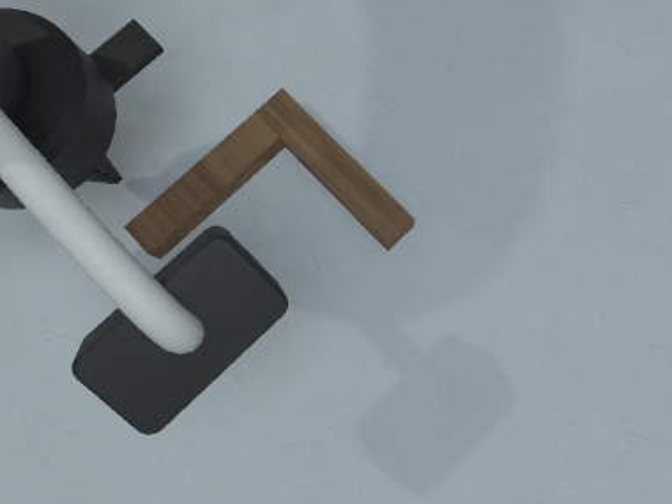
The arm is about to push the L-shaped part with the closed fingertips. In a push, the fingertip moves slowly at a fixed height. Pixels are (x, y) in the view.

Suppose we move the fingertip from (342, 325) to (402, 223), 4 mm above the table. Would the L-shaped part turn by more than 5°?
Yes.
